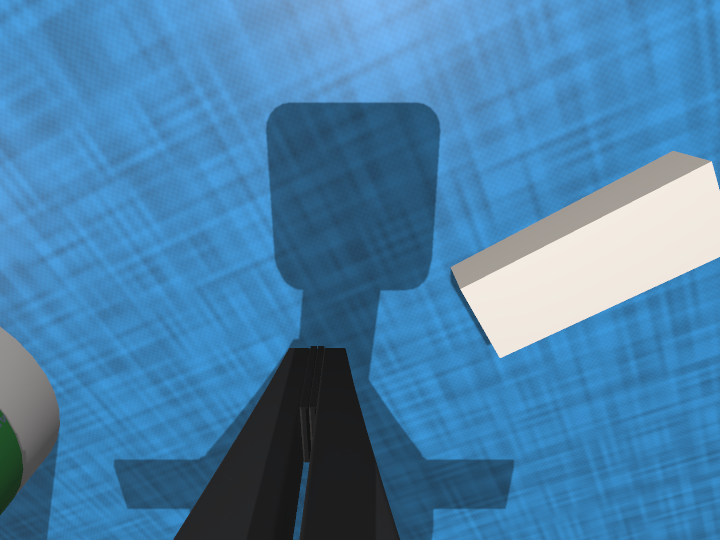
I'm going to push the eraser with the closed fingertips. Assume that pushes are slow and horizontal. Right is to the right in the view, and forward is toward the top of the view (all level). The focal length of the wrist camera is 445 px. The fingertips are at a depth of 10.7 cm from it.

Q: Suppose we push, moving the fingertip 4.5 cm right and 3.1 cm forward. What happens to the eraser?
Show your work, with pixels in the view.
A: The push goes from (318, 370) to (524, 252).
In the view, it goes mostly right.
The center of mass is at (582, 259).
The push's line passes above the center of mass.
Pushing right, above the center of mass, turns it clockwise.
Answer: It slides, and turns clockwise by about 25° (seen from above).
